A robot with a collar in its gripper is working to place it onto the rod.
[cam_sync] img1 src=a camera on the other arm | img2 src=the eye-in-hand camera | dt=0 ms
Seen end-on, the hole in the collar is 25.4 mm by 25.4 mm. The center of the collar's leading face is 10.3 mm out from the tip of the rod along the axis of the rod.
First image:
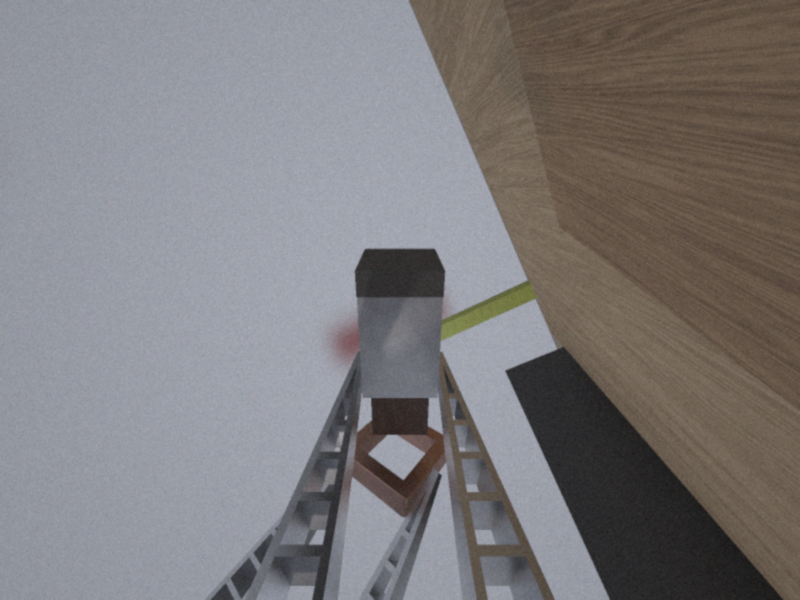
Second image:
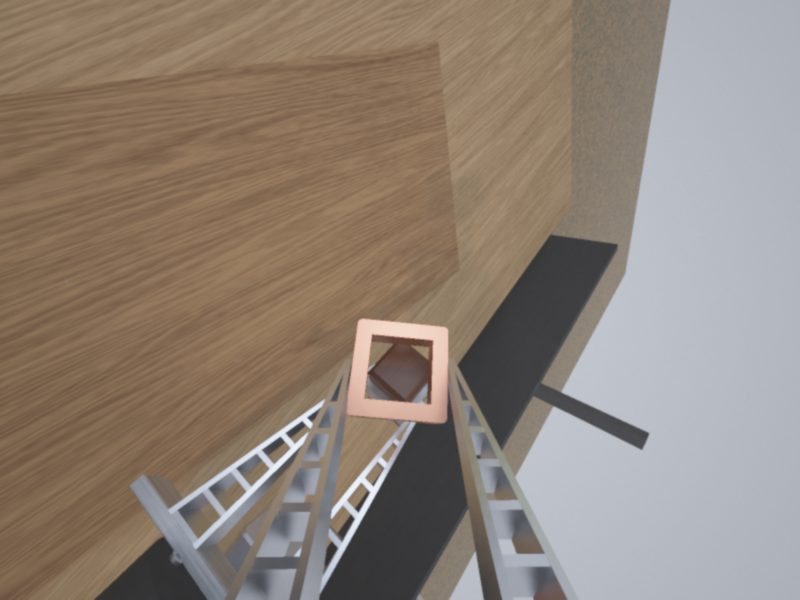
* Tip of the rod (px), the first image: (400, 418)
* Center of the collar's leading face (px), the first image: (397, 443)
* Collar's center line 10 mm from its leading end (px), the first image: (396, 459)
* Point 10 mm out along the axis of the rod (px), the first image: (400, 435)
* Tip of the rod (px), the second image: (402, 368)
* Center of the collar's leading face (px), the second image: (398, 373)
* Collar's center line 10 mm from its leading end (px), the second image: (400, 368)
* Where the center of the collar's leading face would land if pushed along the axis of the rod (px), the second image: (397, 378)
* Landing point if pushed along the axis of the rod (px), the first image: (397, 426)
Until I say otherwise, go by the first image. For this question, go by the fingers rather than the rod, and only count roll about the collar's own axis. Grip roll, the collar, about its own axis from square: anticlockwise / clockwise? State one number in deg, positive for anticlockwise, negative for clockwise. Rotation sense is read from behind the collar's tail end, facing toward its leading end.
-5
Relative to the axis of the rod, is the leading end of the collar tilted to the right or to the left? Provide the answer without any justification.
Right
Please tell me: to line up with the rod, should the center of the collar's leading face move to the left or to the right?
Right
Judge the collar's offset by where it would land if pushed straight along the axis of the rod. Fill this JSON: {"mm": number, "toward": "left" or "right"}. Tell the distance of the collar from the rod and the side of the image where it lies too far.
{"mm": 1, "toward": "left"}
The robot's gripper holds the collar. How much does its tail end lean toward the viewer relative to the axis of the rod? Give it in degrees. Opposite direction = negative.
-1
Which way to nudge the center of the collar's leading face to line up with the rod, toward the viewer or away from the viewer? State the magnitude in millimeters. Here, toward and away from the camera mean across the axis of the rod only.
Away, 5 mm
